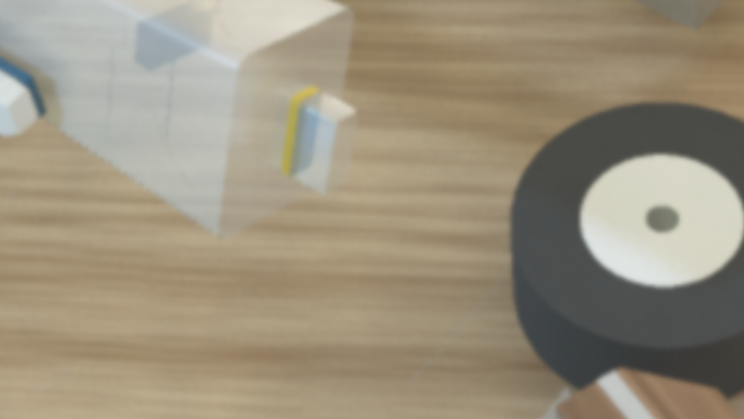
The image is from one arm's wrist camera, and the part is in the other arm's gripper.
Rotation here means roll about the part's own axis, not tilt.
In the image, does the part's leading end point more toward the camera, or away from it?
Toward

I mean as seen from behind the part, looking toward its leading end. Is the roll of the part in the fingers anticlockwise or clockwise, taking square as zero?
Anticlockwise
